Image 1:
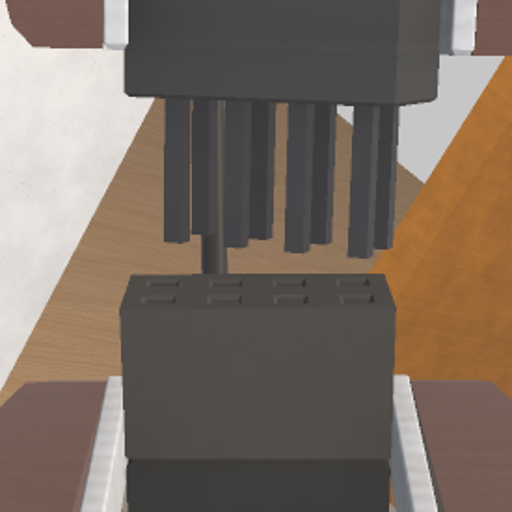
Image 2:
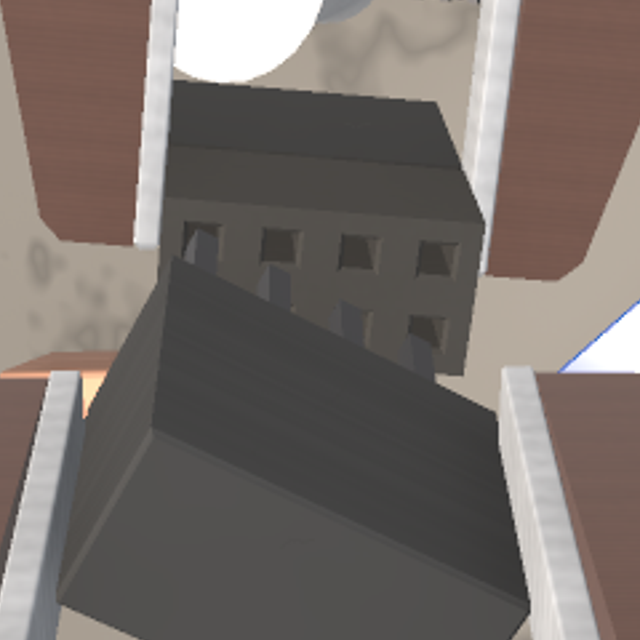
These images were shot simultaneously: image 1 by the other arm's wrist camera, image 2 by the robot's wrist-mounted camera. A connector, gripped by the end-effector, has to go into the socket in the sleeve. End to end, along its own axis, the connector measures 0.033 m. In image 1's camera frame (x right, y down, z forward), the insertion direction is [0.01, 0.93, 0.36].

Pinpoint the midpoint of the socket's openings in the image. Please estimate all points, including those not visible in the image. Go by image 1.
(257, 290)
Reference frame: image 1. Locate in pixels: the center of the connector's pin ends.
(278, 244)
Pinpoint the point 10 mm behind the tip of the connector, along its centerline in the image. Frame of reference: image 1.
(281, 114)
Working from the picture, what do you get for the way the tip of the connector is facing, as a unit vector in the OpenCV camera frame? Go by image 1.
[-0.02, 0.96, 0.29]
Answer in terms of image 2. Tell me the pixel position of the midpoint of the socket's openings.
(316, 288)
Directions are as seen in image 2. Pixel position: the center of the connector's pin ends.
(290, 328)
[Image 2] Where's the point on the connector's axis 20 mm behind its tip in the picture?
(291, 482)
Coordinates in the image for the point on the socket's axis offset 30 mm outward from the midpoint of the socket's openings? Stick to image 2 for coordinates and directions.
(344, 485)
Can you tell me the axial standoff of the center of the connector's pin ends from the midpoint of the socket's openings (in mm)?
3.2 mm
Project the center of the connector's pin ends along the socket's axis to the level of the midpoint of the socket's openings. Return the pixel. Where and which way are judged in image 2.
(288, 310)
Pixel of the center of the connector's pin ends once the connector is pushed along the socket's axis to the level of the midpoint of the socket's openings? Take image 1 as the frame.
(278, 284)
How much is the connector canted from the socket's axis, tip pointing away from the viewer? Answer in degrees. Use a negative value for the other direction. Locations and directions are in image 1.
-4.4
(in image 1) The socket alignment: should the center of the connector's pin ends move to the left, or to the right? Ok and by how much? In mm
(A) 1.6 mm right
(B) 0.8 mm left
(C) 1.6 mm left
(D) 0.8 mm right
C
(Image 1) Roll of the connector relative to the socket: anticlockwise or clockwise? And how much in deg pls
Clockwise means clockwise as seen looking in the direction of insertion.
Clockwise, 22.4°
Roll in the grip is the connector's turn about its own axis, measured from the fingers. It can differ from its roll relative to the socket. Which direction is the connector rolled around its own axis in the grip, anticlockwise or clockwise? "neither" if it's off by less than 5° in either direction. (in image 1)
Clockwise
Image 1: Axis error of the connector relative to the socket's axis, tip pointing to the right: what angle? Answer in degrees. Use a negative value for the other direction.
-1.4
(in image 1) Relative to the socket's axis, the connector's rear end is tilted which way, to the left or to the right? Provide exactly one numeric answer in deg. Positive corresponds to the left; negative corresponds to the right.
-1.4
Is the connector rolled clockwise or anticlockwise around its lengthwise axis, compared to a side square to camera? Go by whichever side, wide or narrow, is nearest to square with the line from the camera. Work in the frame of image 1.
Clockwise
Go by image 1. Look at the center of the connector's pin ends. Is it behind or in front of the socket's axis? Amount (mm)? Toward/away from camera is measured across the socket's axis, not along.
Behind, 1.7 mm
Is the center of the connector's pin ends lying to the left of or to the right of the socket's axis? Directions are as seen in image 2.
Left
